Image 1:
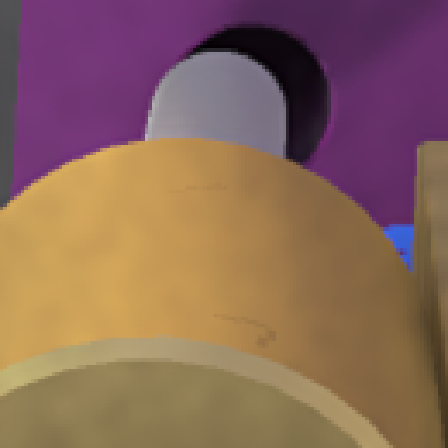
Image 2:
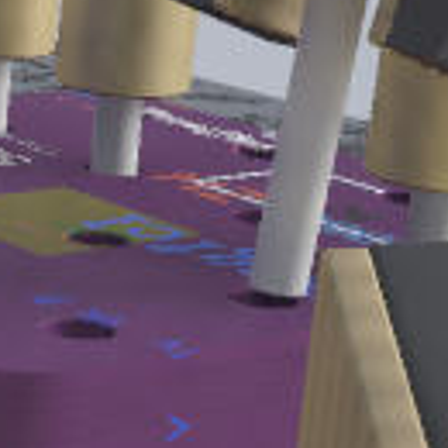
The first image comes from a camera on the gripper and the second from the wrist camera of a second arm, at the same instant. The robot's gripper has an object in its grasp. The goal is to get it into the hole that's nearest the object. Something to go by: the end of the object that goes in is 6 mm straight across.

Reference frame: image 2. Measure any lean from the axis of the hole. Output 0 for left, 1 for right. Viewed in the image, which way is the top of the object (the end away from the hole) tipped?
1
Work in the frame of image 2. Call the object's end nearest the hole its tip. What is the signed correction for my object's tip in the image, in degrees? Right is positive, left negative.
4°
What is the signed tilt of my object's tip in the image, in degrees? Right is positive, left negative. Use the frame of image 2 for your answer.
-4°
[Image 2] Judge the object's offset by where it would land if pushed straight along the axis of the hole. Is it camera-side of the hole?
Yes.
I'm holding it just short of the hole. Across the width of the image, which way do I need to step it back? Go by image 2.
To the left.
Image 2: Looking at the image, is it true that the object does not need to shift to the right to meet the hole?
Yes
